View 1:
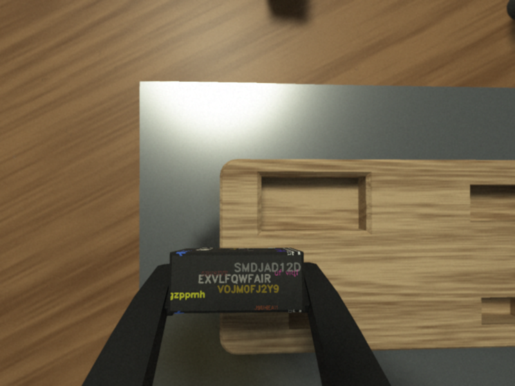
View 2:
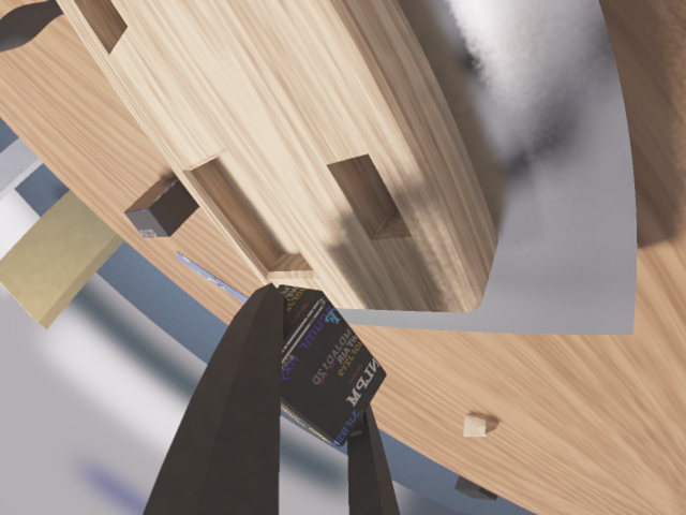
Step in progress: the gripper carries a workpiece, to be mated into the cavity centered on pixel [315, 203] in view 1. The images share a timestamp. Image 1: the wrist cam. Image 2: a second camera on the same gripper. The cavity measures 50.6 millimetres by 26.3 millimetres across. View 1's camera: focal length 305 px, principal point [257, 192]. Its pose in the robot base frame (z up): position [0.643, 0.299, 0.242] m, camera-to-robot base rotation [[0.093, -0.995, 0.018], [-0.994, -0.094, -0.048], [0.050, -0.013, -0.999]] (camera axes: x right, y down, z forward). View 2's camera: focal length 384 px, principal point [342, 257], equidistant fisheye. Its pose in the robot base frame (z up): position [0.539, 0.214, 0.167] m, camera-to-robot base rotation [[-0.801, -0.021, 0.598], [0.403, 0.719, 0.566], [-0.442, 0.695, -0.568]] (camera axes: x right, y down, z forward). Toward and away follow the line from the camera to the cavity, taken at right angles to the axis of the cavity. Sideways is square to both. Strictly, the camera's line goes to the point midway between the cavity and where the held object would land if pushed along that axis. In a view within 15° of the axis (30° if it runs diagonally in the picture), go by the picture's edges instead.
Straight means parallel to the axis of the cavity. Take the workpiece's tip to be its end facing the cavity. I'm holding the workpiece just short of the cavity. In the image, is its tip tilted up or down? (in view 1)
Down

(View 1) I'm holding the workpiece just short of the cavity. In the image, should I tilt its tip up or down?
Up

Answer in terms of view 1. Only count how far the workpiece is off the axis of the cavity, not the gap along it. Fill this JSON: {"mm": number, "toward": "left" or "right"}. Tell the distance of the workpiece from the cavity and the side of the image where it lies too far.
{"mm": 35.5, "toward": "left"}

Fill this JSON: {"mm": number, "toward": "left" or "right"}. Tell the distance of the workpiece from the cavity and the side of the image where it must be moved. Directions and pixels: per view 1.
{"mm": 35.5, "toward": "right"}

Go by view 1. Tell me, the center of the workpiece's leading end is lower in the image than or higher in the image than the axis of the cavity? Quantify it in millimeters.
27.5 mm lower

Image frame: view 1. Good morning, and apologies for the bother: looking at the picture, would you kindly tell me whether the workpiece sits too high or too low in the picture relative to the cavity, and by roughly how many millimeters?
Too low, by 27.5 mm
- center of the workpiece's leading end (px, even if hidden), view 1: [239, 270]
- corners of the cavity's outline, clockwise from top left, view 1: [261, 175], [367, 175], [368, 231], [261, 232]
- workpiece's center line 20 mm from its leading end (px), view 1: [237, 277]
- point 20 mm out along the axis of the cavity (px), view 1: [326, 204]
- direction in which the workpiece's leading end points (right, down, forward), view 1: [-0.03, 0.13, 0.99]
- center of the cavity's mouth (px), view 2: [247, 223]
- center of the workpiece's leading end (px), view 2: [337, 330]
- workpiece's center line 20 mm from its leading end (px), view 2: [302, 381]
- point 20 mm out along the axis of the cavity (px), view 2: [212, 264]
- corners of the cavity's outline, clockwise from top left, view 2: [186, 174], [225, 154], [312, 274], [265, 275]
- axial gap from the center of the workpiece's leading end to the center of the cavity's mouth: 15.2 mm
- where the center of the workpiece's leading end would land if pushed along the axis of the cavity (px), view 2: [357, 294]
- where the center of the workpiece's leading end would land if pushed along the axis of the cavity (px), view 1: [239, 263]
